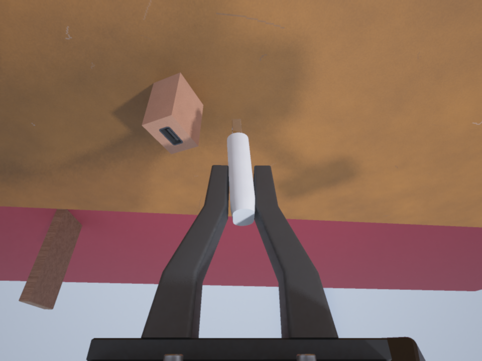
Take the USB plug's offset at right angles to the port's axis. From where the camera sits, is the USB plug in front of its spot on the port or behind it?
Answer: in front
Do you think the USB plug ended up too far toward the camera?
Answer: Yes
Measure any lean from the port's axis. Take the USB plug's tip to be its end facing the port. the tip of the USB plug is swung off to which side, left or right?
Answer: left
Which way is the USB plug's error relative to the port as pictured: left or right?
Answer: Right
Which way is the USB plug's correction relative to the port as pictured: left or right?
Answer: Left
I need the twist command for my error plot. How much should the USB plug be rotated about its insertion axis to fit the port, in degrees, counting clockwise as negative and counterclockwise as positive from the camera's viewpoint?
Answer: 24°
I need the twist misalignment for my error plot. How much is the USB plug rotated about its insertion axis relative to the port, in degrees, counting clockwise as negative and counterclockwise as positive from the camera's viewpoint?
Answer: -24°
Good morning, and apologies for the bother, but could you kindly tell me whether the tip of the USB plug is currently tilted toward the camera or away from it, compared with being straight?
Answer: Away
